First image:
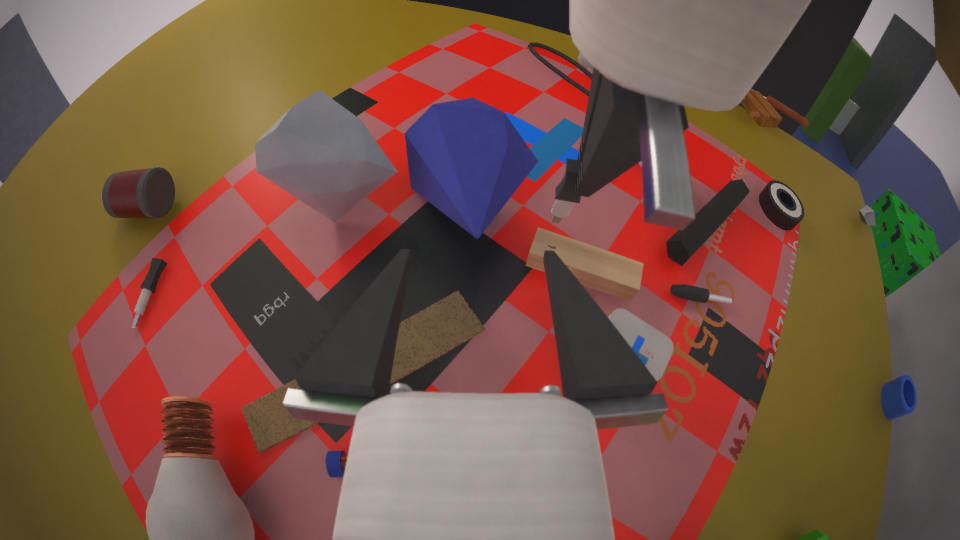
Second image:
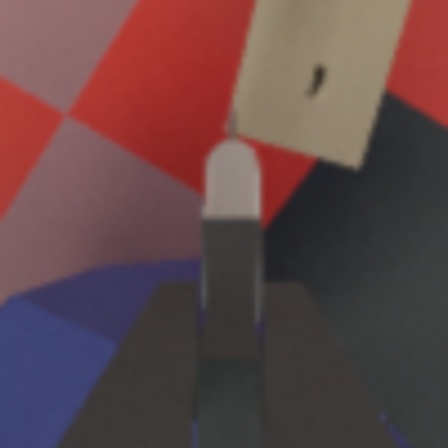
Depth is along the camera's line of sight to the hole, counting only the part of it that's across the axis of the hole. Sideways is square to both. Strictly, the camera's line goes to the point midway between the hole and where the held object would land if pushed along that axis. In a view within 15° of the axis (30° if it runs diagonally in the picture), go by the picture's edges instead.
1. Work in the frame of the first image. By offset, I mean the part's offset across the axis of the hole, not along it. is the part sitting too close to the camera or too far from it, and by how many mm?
too far from the camera, 7.5 mm
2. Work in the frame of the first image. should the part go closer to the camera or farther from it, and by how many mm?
closer to the camera, 7.5 mm
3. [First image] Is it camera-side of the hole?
No.
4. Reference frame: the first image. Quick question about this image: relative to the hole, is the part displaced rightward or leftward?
It's displaced leftward.
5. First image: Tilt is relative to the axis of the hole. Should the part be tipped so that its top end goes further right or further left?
left
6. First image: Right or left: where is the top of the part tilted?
right
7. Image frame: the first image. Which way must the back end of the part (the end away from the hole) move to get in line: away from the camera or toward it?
Away from the camera
